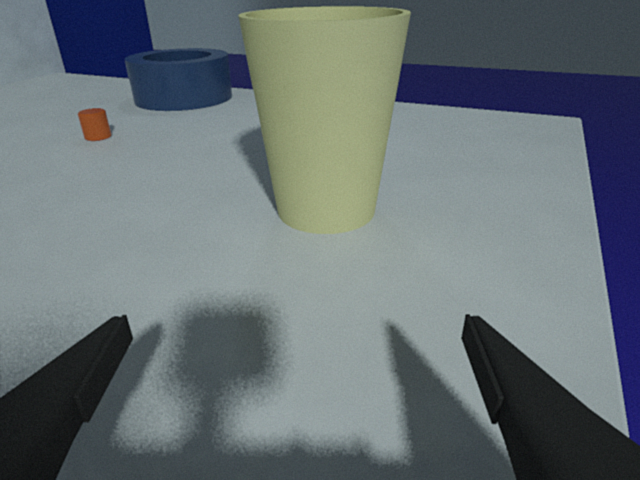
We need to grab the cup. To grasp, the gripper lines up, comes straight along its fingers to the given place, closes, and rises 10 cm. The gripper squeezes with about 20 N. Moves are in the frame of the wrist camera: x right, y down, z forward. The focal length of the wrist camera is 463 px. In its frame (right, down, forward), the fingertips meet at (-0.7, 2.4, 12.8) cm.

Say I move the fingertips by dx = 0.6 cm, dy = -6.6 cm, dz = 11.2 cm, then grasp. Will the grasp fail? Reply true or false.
true

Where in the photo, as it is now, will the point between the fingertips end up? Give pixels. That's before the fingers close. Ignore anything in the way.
(318, 159)

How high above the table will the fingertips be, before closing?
4.5 cm

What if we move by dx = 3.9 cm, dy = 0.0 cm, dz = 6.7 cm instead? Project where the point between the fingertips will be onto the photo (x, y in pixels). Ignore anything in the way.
(397, 296)
